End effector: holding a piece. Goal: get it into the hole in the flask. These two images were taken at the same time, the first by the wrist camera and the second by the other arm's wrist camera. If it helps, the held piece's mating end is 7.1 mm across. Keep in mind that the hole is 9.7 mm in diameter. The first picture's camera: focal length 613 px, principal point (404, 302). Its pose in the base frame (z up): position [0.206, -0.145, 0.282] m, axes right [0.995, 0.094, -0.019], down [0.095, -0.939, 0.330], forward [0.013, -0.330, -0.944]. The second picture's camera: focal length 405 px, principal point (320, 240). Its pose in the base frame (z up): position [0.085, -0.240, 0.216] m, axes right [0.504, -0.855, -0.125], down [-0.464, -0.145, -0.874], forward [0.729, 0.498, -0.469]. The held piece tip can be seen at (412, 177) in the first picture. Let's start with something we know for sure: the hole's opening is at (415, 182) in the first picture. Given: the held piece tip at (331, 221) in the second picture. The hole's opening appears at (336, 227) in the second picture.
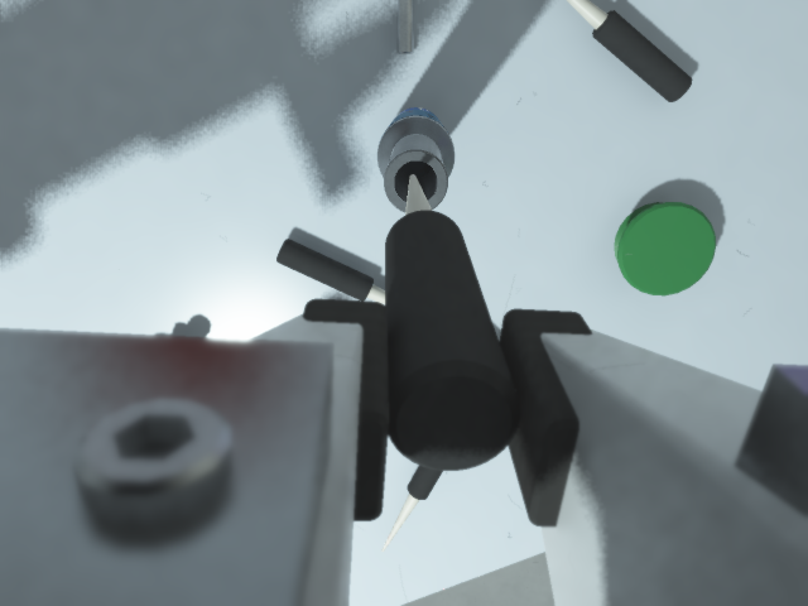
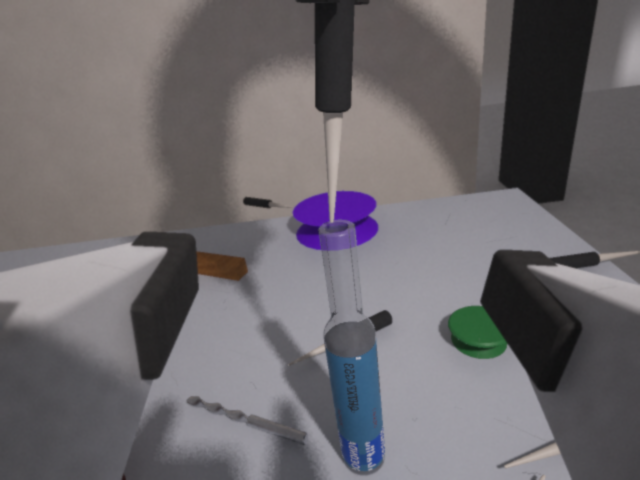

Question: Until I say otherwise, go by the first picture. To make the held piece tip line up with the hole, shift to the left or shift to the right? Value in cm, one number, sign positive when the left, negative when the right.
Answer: -0.1
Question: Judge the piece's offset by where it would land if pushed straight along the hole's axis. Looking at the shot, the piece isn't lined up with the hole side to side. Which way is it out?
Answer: Left
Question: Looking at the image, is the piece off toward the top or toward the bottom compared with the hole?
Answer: It's off toward the top of the image.
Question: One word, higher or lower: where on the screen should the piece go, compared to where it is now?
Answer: lower
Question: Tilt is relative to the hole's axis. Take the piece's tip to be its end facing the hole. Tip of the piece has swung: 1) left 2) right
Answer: 1
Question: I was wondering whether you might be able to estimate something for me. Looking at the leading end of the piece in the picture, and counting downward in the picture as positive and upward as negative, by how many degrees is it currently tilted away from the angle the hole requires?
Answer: -6.5°
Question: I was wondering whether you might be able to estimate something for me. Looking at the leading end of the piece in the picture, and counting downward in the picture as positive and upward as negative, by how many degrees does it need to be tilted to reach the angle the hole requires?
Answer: +6.5°
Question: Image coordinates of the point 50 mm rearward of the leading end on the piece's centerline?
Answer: (427, 264)
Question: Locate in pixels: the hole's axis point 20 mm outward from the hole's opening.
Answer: (415, 197)
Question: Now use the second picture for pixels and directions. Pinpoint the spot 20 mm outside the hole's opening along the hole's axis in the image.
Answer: (330, 179)
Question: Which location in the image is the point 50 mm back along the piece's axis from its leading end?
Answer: (333, 87)
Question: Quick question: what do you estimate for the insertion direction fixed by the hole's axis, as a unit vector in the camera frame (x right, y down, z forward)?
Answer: [0.13, 0.87, 0.47]
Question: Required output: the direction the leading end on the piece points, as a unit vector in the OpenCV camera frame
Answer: [0.00, 0.88, 0.48]
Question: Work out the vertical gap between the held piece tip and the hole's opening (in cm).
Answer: 0.3 cm
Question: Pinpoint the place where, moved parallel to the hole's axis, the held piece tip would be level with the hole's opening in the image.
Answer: (332, 227)
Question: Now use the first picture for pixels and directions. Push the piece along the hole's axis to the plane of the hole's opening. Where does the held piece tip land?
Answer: (412, 175)
